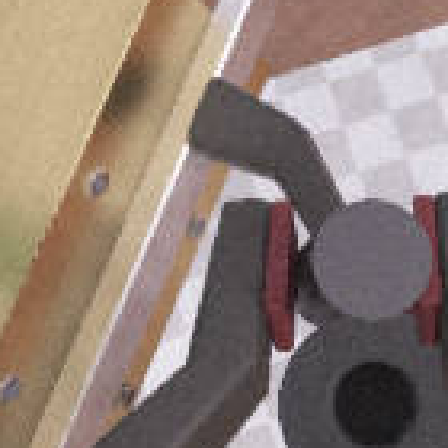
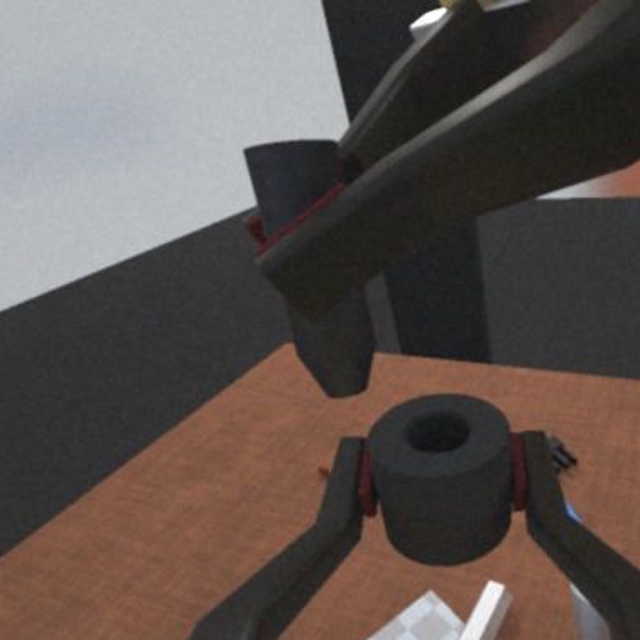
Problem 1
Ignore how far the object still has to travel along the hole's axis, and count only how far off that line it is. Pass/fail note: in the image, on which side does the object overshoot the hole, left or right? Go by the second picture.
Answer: Left
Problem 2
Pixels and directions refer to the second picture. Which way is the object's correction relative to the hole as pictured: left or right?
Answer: Right
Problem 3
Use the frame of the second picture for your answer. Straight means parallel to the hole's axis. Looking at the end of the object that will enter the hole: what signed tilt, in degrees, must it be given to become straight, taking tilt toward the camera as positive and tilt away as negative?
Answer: -12°
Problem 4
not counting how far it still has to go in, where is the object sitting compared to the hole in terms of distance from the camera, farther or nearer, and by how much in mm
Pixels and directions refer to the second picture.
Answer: nearer, 8 mm
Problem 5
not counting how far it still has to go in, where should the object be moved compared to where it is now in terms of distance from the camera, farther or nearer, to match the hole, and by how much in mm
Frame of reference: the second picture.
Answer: farther, 8 mm
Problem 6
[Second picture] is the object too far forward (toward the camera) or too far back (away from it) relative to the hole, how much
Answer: too far forward, 8 mm
